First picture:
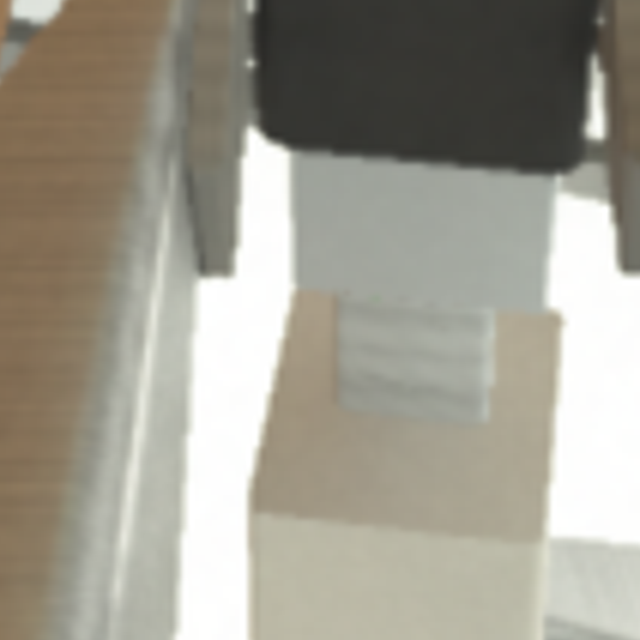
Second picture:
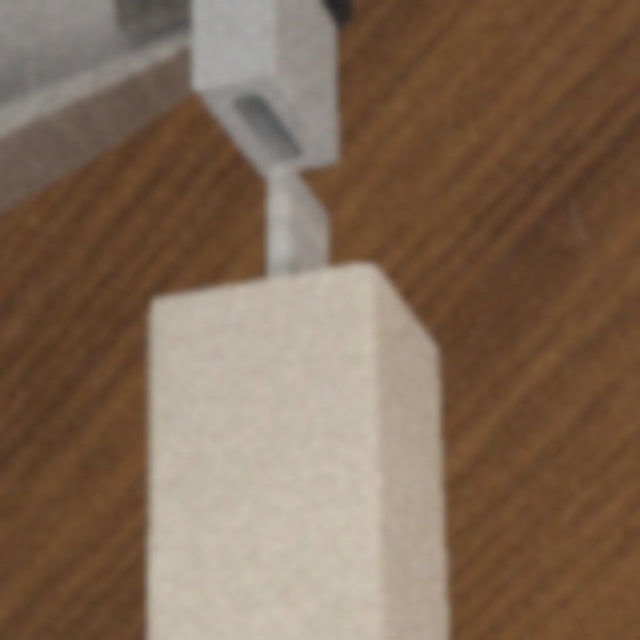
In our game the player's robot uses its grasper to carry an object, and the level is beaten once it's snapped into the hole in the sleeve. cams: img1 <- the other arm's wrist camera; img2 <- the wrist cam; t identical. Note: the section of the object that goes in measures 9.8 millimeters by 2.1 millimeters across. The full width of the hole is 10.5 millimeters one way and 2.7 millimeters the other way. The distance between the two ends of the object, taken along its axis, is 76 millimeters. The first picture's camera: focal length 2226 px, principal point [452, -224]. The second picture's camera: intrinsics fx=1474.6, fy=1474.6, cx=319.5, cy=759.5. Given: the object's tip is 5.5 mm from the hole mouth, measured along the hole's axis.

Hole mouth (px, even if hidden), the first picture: [425, 258]
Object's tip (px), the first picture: [414, 289]
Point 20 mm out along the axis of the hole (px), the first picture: [422, 467]
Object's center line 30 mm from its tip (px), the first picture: [407, 575]
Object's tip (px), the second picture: [298, 193]
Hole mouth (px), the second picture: [268, 128]
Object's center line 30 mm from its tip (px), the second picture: [303, 559]
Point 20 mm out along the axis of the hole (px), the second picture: [270, 367]
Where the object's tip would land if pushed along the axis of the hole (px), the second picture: [297, 129]
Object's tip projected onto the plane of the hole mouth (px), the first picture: [415, 227]
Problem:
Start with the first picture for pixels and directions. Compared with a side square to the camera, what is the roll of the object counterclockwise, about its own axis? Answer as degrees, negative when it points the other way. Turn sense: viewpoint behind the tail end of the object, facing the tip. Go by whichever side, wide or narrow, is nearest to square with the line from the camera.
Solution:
+6
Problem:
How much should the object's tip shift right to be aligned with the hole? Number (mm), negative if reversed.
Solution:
+1
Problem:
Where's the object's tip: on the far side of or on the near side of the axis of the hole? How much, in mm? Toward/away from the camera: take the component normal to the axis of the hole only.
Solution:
Far side, 2 mm
